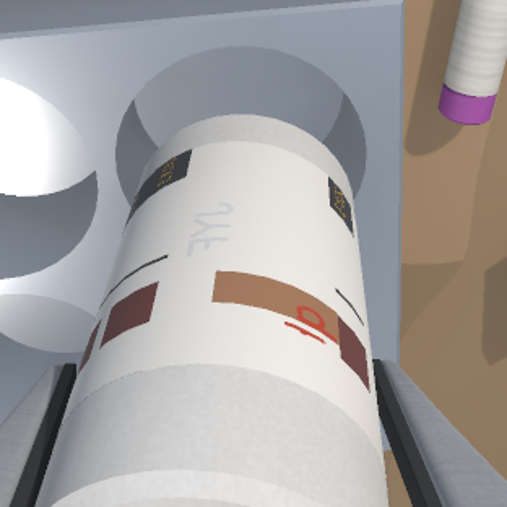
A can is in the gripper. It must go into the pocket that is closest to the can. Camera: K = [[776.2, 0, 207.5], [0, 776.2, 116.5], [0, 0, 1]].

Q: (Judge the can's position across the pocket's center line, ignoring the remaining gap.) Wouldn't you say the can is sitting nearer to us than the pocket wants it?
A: No
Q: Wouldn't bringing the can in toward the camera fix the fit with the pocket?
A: Yes
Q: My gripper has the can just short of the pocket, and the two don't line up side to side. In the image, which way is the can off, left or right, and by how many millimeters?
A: Right, 0.7 mm
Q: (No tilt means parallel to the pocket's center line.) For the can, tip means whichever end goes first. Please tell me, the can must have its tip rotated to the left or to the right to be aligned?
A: To the left.
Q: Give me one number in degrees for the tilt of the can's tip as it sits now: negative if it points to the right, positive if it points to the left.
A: -4°
